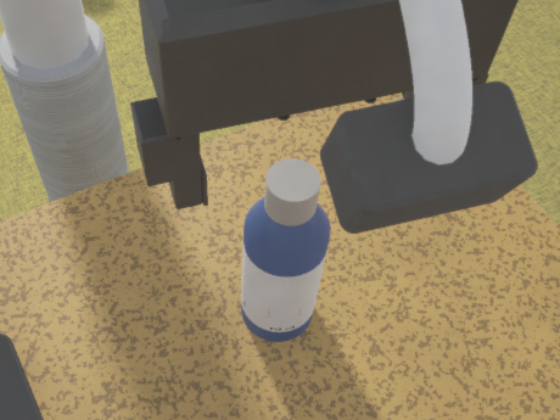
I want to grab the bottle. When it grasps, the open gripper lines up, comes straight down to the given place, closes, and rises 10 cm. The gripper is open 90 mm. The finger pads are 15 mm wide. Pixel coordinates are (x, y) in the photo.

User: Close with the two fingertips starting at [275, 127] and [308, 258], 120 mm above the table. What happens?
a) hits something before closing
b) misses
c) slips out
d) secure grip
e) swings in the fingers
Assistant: d
